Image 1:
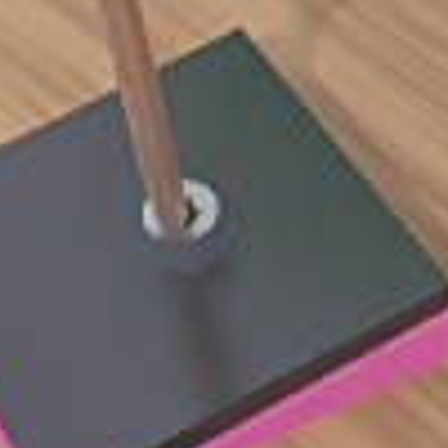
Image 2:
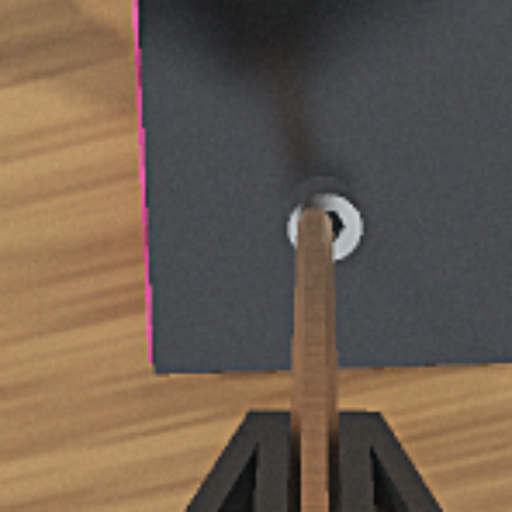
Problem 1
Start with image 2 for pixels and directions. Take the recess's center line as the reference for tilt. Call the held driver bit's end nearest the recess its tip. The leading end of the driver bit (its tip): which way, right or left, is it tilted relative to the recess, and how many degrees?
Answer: Right, 3°
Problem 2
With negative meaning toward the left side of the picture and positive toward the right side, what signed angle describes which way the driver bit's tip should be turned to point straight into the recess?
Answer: -3°
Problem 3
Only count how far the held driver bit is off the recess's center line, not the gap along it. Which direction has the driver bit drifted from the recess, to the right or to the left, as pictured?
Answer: It has drifted to the left.
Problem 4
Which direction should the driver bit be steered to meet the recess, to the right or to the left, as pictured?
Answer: It should be steered to the right.
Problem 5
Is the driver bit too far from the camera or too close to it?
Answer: Too close to the camera, by 2.0 mm.
